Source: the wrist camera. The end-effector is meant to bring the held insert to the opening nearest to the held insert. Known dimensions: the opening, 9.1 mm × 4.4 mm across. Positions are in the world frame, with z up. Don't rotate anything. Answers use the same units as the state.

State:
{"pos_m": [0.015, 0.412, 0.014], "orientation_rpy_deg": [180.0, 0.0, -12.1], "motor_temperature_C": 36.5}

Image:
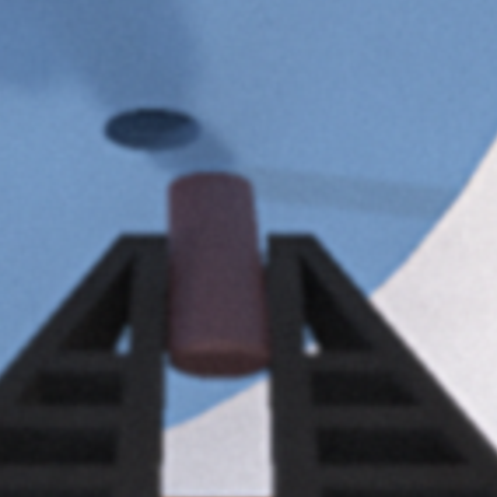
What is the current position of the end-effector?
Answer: [0.015, 0.412, 0.014]
